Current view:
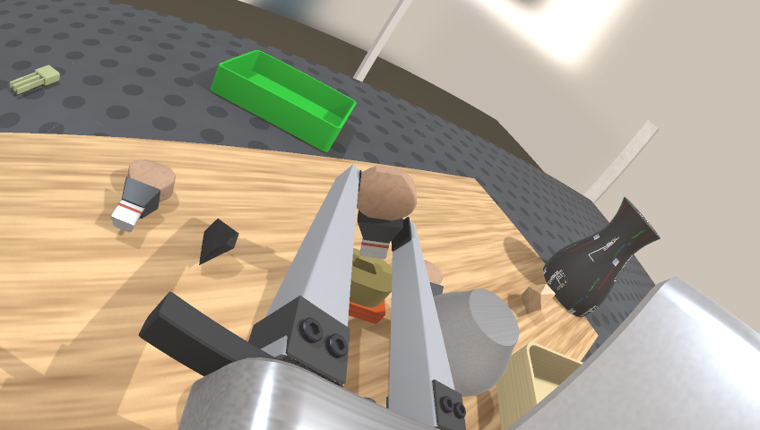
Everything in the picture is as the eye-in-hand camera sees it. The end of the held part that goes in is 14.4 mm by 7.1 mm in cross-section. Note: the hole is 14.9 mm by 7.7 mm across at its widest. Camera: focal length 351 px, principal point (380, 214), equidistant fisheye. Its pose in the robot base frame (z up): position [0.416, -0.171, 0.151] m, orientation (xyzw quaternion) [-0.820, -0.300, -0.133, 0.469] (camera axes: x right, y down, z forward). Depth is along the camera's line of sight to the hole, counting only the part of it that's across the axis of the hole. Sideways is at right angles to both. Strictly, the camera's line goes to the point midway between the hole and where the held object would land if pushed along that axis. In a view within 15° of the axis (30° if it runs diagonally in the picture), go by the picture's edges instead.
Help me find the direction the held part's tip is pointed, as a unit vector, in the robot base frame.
[0.32, 0.16, -0.93]
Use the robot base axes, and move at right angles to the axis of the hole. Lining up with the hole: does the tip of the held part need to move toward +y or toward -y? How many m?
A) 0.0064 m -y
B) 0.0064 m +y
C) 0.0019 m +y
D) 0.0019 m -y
D
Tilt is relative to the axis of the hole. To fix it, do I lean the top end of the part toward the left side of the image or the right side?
Right side
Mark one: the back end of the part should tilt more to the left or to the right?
right
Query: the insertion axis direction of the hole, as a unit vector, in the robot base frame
[0.00, 0.00, -1.00]
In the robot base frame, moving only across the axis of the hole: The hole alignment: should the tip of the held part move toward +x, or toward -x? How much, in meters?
+x, 0.0006 m
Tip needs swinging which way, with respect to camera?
Toward the camera.
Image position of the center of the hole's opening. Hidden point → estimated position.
(364, 265)
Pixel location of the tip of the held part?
(373, 253)
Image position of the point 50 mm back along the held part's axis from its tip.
(388, 174)
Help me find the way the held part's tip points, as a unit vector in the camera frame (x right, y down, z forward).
[-0.16, 0.78, 0.61]
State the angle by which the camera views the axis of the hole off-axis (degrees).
50°
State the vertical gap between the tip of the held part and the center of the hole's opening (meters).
0.0088 m
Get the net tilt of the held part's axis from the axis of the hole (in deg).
21°
